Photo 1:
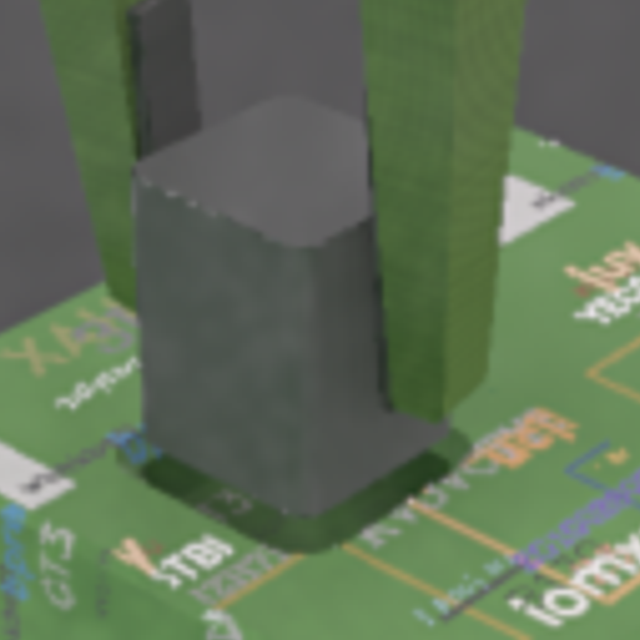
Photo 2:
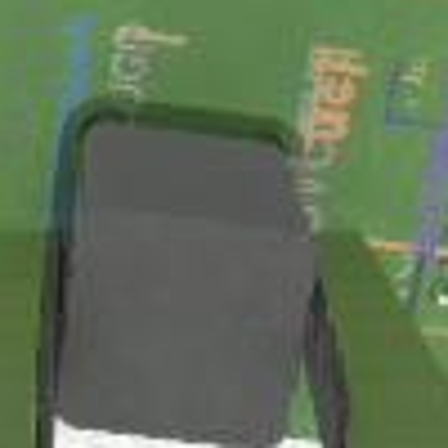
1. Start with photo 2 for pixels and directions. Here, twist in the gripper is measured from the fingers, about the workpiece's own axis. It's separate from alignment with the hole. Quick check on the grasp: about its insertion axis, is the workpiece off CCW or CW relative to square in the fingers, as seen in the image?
CW
